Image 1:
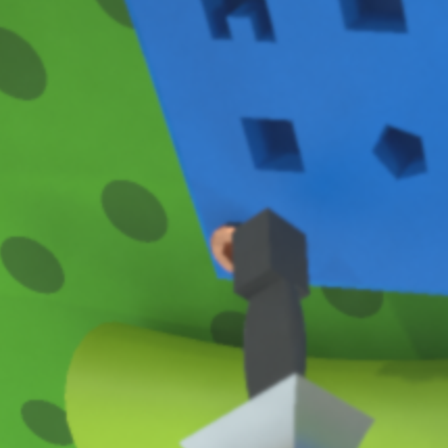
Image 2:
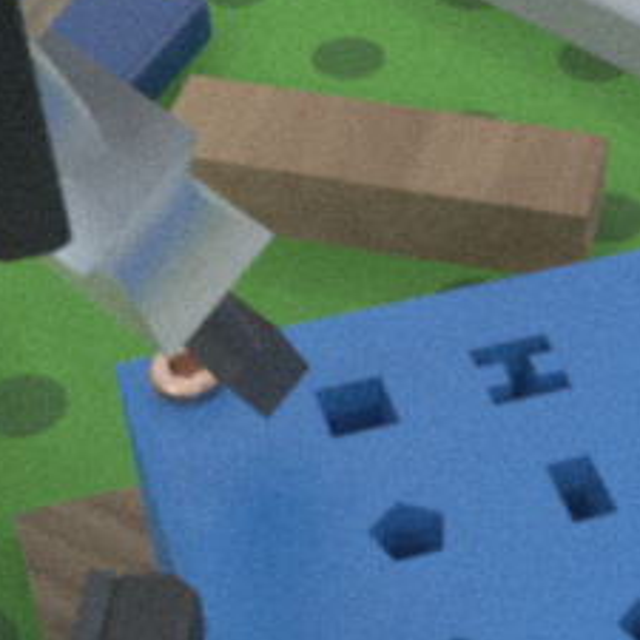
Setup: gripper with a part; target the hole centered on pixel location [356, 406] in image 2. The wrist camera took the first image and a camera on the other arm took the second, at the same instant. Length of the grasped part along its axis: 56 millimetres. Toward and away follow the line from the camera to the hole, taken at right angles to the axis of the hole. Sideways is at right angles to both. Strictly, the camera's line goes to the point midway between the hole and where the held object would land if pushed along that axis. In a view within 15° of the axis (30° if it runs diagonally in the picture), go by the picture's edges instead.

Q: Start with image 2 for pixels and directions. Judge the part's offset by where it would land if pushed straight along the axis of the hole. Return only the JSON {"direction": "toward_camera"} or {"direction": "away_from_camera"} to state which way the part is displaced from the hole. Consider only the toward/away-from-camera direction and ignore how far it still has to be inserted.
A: {"direction": "toward_camera"}
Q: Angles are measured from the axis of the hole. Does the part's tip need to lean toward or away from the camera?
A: It needs to lean toward the camera.
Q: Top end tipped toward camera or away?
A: toward
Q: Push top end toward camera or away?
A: away
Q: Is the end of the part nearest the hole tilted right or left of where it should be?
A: right
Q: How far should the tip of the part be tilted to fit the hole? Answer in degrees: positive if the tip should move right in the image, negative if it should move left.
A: -15°
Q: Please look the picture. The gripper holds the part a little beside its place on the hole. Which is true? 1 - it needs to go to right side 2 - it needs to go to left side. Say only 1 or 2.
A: 1
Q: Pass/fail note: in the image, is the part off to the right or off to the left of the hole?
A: Off to the left
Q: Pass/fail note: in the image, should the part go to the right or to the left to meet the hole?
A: To the right
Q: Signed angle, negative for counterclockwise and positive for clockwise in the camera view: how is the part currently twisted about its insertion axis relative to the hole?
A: -29°
